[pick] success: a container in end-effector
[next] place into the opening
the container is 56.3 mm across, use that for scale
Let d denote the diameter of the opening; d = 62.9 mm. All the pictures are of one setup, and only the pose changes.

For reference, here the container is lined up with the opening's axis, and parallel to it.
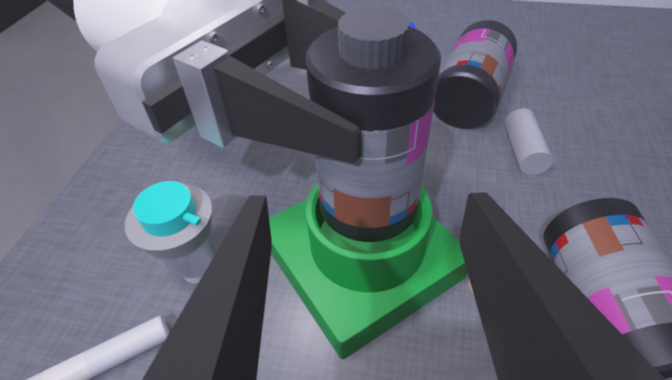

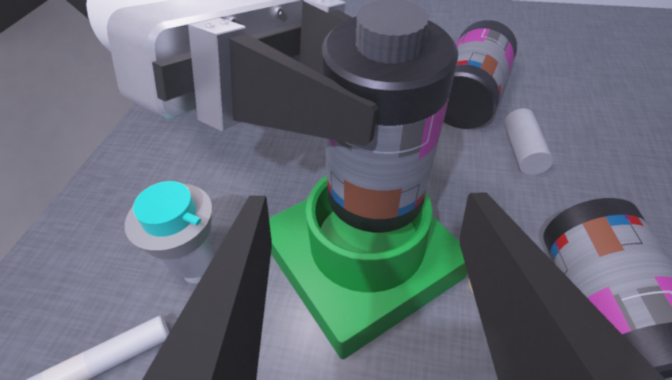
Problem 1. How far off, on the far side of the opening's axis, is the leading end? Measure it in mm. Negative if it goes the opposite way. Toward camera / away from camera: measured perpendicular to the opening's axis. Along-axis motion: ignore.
+6
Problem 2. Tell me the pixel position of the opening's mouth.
[368, 206]
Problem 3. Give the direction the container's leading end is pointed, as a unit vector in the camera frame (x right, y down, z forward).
[0.01, 0.64, 0.77]

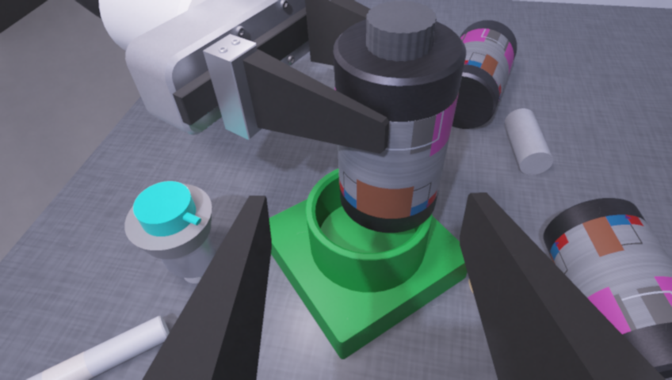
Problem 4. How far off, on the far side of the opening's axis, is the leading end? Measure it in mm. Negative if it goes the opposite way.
+8
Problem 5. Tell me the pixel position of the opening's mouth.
[368, 206]
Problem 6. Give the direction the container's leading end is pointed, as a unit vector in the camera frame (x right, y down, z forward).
[0.04, 0.67, 0.74]

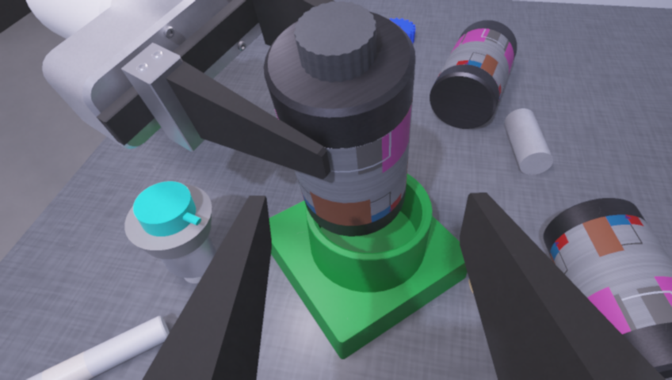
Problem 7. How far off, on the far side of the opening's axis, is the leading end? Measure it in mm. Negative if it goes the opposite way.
-2
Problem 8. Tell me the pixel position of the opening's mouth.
[368, 206]
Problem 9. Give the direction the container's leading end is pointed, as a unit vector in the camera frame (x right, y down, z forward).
[0.10, 0.52, 0.85]

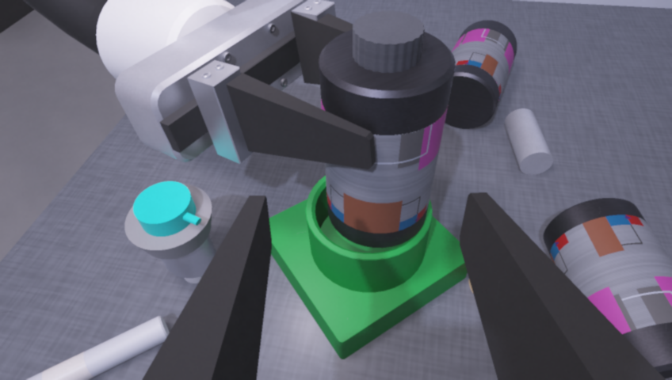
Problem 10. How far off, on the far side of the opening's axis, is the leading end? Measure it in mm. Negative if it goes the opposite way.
-3
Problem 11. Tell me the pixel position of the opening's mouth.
[368, 206]
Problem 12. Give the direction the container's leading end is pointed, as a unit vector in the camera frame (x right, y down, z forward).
[0.03, 0.68, 0.73]

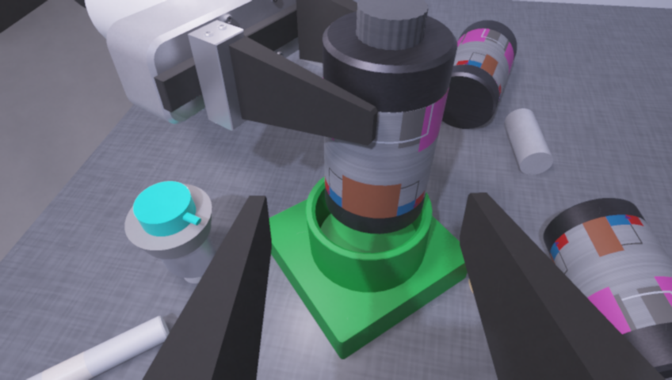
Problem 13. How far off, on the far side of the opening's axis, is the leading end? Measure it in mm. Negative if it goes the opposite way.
+1
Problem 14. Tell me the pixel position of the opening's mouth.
[368, 206]
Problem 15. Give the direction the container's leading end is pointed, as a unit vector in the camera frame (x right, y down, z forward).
[-0.01, 0.71, 0.71]

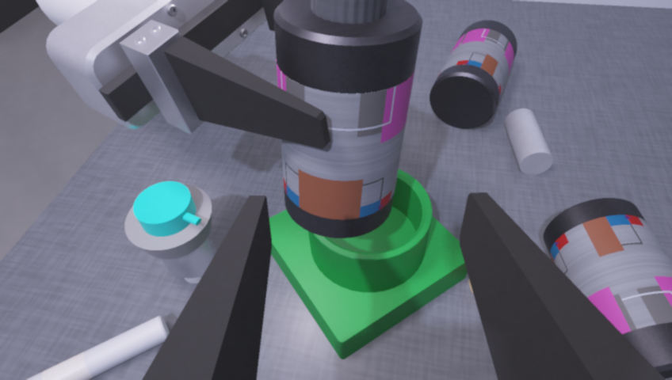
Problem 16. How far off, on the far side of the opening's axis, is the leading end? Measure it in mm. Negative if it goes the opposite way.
-14
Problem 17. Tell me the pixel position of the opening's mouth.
[368, 206]
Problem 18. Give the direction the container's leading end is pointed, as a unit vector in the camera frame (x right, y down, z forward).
[-0.04, 0.75, 0.66]

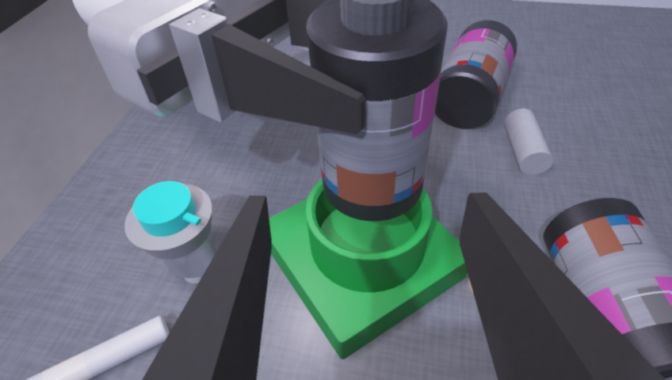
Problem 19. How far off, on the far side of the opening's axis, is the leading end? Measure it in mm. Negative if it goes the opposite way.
+5
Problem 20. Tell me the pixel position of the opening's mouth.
[368, 206]
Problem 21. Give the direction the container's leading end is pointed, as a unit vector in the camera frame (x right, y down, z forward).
[0.05, 0.66, 0.75]
